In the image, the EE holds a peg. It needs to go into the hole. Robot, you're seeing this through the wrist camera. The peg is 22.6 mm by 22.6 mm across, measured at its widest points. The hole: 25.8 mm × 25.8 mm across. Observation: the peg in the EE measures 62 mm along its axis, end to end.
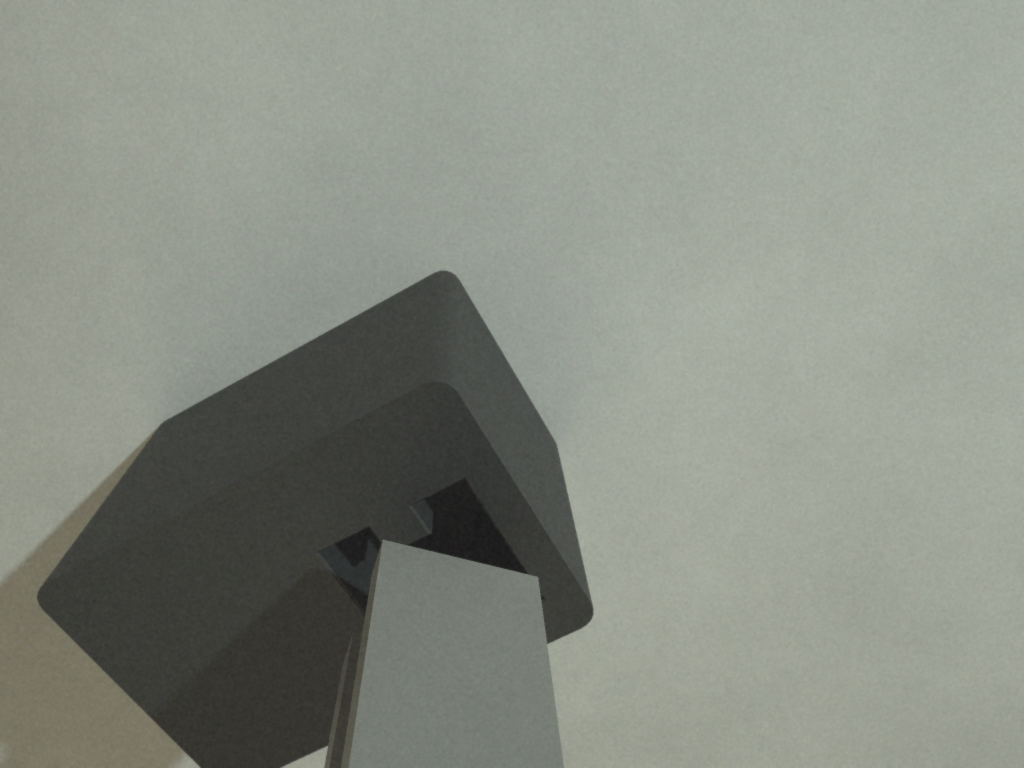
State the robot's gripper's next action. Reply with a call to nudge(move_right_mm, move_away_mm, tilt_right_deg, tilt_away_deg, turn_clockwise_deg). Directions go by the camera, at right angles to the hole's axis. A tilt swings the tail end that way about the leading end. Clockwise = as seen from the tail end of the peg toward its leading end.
nudge(-1.1, 1.1, 0, 0, 43)
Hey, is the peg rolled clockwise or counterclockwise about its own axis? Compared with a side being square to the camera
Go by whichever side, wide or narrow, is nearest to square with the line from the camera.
Clockwise
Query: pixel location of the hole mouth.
(433, 577)
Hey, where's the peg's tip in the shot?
(439, 616)
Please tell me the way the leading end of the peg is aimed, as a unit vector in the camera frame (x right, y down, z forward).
[-0.06, -0.41, 0.91]
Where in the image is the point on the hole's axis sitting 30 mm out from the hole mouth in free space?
(426, 724)
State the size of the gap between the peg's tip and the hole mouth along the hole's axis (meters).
0.011 m
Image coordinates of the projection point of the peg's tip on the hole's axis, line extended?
(431, 621)
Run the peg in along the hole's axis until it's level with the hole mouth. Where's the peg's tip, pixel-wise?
(440, 571)
